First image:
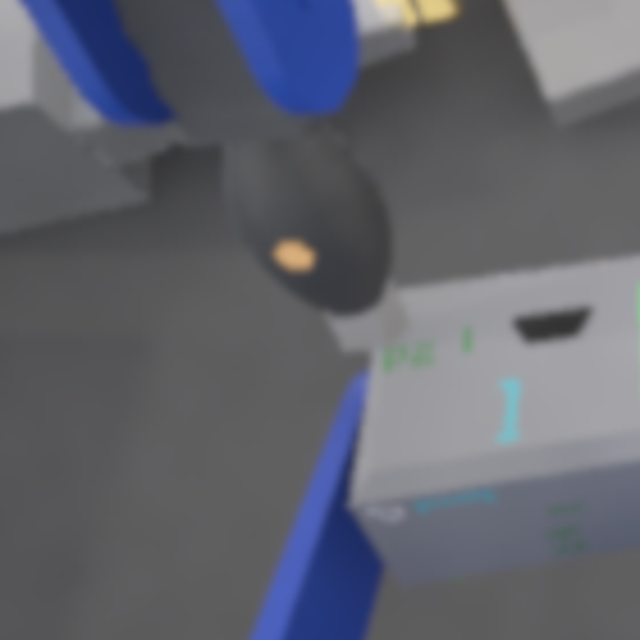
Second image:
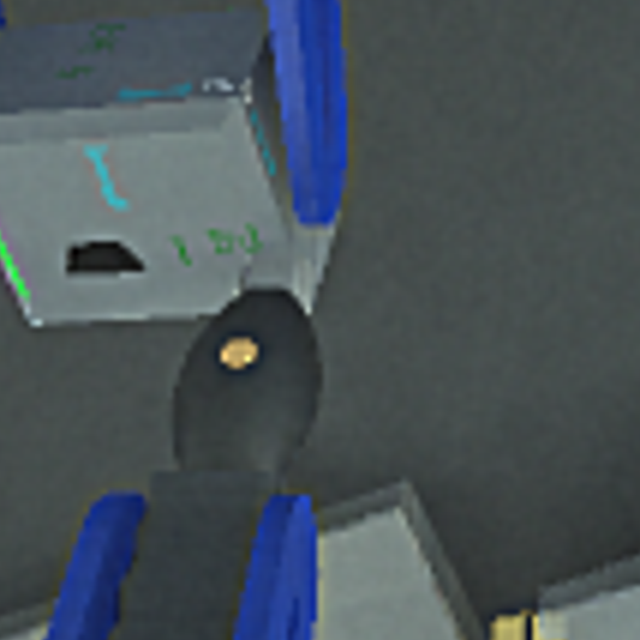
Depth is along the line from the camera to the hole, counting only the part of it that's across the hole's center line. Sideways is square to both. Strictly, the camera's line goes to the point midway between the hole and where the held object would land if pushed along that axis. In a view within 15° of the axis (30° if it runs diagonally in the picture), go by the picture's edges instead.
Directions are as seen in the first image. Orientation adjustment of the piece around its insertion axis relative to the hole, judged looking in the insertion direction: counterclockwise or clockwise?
counterclockwise

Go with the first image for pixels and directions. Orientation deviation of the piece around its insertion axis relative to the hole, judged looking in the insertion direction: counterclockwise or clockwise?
clockwise

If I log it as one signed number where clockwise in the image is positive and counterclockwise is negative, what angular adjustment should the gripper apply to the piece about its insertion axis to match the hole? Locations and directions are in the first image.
-8°

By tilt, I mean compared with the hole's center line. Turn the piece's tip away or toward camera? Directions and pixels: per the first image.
away

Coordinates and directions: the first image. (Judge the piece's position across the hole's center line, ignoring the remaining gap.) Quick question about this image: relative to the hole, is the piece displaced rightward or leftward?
It's displaced leftward.

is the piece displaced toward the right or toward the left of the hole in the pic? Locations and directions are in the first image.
toward the left
